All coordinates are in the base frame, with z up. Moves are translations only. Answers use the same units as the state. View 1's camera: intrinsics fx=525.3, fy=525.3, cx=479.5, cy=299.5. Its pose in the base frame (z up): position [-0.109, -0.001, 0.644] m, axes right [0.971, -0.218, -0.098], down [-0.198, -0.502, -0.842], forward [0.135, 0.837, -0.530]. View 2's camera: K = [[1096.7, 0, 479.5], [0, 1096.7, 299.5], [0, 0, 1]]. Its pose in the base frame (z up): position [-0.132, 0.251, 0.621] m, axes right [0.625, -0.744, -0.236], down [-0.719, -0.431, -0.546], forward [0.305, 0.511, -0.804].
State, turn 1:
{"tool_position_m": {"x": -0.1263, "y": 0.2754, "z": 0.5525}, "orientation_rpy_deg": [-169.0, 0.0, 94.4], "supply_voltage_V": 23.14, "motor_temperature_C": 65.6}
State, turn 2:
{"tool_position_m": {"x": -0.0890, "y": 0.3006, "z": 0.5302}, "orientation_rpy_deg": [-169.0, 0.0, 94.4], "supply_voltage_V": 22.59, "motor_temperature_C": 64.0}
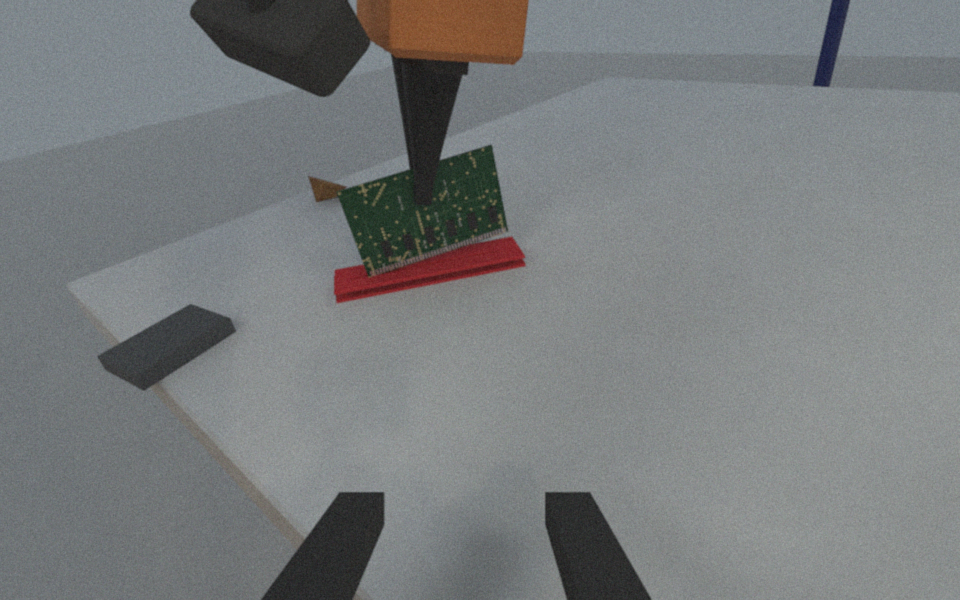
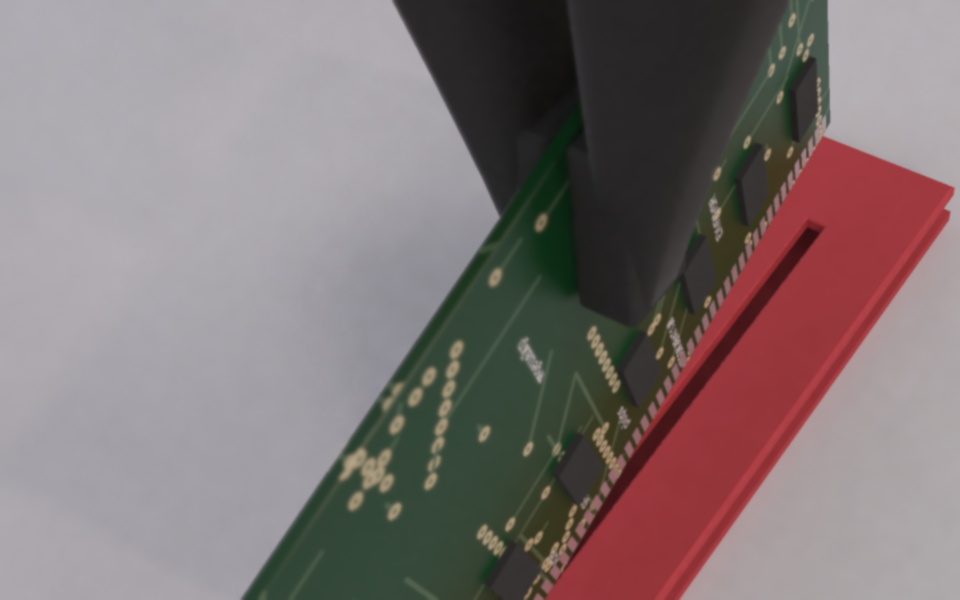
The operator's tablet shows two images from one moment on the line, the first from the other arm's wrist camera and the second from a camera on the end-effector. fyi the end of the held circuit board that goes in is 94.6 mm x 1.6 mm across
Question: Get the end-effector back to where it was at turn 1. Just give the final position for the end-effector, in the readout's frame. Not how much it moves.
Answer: {"x": -0.1263, "y": 0.2754, "z": 0.5525}
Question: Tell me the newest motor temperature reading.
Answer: 64.0 C
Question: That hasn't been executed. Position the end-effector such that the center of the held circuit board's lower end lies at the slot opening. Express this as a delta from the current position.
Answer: {"x": -0.0102, "y": -0.0005, "z": -0.0052}
